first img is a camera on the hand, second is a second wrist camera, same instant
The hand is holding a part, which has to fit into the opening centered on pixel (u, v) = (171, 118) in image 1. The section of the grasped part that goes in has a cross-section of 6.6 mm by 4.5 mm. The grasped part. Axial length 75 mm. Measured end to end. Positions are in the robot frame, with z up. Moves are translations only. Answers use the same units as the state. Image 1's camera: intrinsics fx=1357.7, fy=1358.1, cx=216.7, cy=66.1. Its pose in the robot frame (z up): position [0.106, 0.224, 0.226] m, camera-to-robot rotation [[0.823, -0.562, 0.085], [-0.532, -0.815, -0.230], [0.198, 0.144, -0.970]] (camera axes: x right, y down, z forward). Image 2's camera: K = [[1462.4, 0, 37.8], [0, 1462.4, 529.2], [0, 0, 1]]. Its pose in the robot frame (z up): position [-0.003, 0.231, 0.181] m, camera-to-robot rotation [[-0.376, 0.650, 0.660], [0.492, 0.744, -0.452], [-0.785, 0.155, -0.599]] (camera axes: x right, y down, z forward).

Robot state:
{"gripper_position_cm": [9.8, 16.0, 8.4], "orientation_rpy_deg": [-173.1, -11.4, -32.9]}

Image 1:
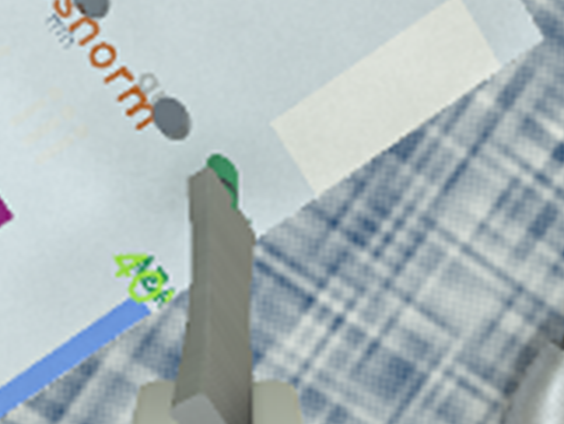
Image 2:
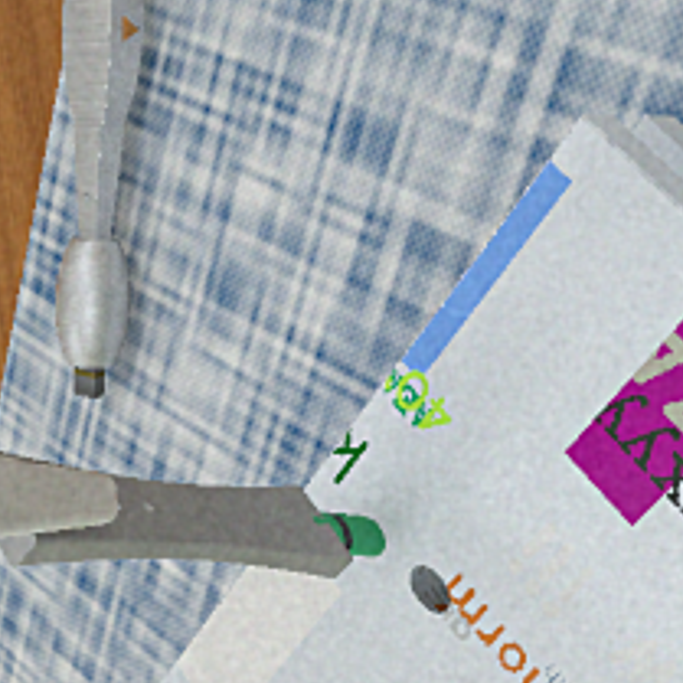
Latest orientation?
[-173.1, -11.4, -32.9]

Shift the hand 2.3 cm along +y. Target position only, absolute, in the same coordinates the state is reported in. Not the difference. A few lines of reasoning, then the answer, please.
Now at [9.8, 16.0, 8.4]
Move by [0.0, 2.3, 0.0]
x: 9.8 + 0.0 = 9.8
y: 16.0 + 2.3 = 18.3
z: 8.4 + 0.0 = 8.4
Answer: [9.8, 18.3, 8.4]

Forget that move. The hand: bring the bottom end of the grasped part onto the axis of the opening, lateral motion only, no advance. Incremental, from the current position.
[-0.2, 1.1, 0.0]
